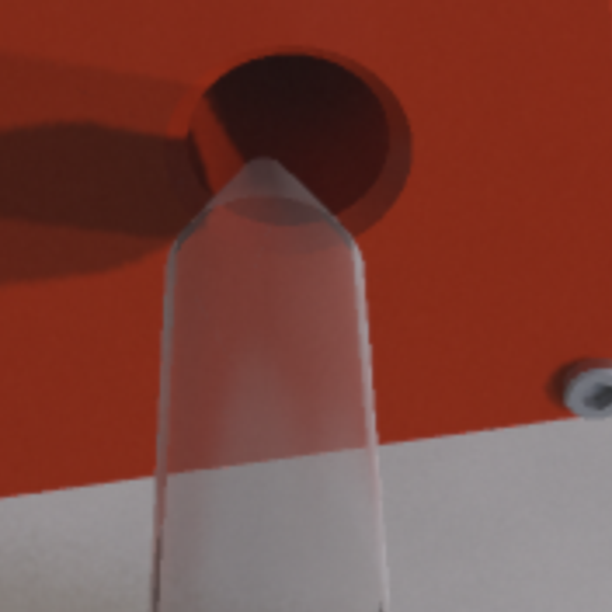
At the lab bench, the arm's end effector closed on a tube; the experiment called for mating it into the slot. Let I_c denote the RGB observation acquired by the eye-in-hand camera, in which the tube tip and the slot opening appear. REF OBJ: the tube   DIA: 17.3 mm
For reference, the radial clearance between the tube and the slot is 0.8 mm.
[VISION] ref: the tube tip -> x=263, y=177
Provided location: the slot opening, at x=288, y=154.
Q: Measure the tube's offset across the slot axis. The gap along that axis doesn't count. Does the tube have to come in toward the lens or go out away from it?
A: in
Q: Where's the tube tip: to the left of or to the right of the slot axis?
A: left
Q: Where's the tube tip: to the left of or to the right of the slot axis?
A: left
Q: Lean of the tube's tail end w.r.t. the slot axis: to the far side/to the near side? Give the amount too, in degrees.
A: 0°
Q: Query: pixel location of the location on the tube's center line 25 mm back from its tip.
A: x=265, y=347
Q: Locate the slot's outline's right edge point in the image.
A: x=390, y=151
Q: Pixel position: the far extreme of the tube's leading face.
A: x=263, y=196
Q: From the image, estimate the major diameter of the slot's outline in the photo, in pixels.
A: 205
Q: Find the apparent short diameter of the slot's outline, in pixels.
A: 172
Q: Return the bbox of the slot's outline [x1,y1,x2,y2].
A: [186, 65, 390, 237]
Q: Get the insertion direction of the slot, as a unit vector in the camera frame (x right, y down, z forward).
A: [0.00, -0.65, 0.76]
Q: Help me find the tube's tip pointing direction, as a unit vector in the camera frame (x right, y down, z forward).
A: [0.00, -0.65, 0.76]
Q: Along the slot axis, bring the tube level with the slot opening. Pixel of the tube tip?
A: x=263, y=176
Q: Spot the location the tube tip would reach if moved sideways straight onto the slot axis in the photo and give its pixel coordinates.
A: x=288, y=155
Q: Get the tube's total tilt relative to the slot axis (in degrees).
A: 0
